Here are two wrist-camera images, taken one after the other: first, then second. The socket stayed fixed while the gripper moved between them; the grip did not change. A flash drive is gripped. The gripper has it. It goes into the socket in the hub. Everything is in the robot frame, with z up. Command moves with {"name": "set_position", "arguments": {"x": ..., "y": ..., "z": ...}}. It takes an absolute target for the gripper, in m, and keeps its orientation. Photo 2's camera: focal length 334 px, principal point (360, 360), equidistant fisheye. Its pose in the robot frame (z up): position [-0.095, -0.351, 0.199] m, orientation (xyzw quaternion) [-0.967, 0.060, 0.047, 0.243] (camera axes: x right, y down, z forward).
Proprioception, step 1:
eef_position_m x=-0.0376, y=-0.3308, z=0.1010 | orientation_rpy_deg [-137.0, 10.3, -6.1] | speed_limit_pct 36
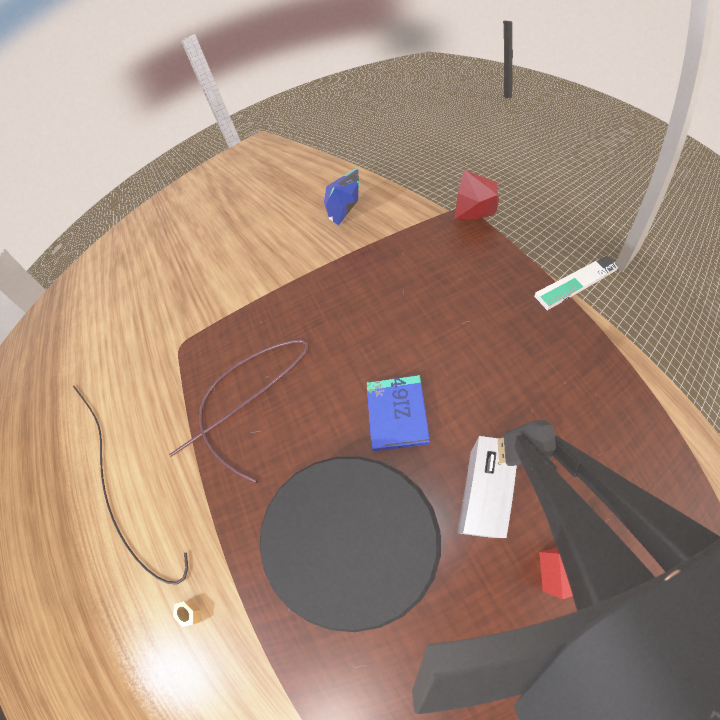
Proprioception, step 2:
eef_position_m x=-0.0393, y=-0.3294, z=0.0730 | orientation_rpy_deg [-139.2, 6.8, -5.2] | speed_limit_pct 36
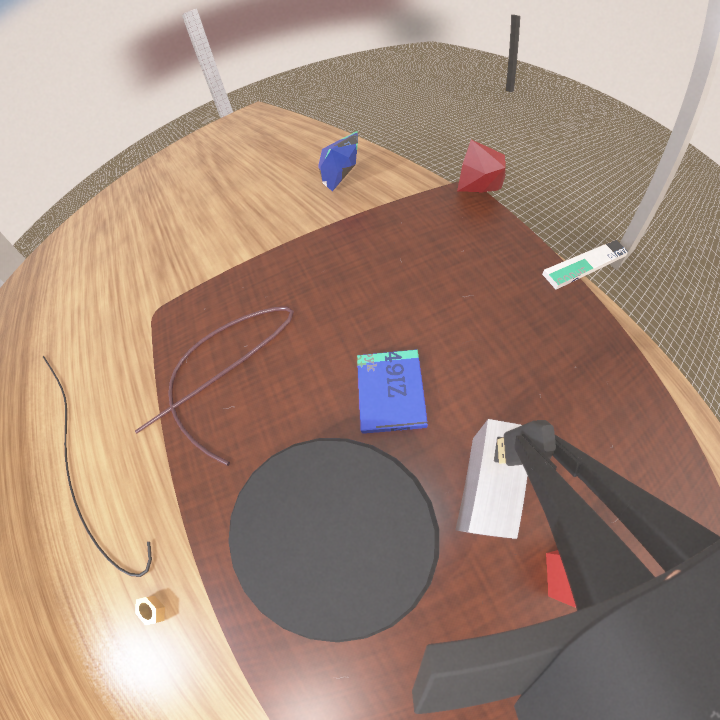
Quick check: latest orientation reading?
[-139.2, 6.8, -5.2]

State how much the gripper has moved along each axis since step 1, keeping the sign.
x=-0.0017, y=0.0014, z=-0.0280

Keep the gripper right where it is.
{"name": "set_position", "arguments": {"x": -0.0393, "y": -0.3294, "z": 0.0730}}

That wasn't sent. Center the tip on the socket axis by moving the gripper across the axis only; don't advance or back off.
{"name": "set_position", "arguments": {"x": -0.0390, "y": -0.3281, "z": 0.0730}}
